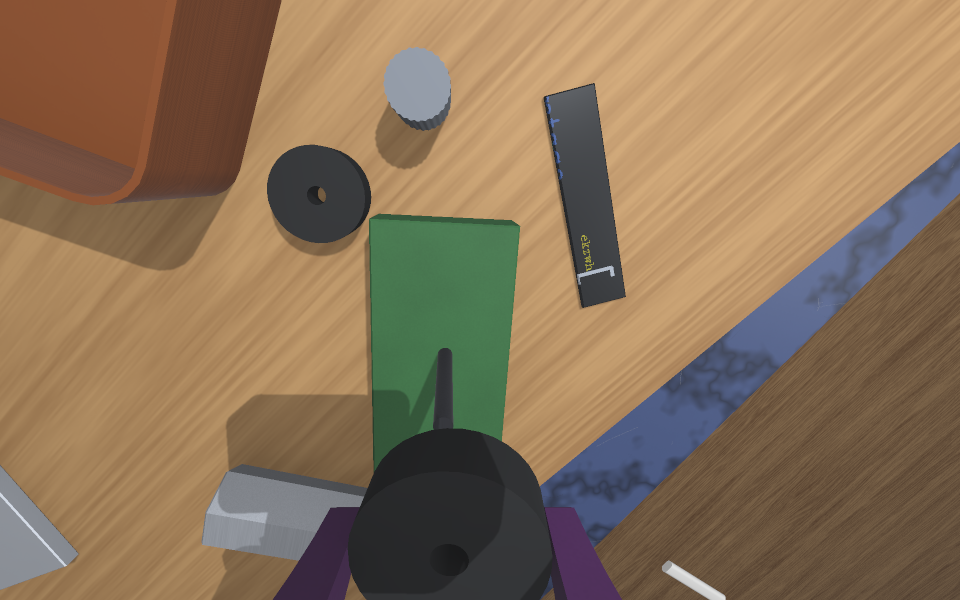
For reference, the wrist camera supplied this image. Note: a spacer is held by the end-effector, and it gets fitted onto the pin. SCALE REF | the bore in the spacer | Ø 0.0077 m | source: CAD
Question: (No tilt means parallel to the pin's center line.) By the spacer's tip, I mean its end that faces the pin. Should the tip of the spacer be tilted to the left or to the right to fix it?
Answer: The tip should be tilted to the left.
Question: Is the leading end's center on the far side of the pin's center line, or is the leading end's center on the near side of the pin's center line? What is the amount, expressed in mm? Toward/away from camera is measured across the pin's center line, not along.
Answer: 3.8 mm to the near side
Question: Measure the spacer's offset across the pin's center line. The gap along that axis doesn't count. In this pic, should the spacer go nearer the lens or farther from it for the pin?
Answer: Farther
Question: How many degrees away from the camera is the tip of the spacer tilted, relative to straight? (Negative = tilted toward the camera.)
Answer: 2°
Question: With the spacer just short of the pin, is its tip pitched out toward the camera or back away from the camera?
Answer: Back away from the camera
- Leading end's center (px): [454, 505]
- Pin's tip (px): [443, 426]
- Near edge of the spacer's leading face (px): [456, 427]
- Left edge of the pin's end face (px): [432, 426]
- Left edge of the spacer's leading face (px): [368, 501]
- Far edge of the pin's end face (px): [443, 435]
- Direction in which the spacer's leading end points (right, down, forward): [0.04, -0.24, 0.97]
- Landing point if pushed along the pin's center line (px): [453, 415]
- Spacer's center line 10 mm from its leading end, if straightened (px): [455, 543]
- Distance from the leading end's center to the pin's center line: 5.0 mm
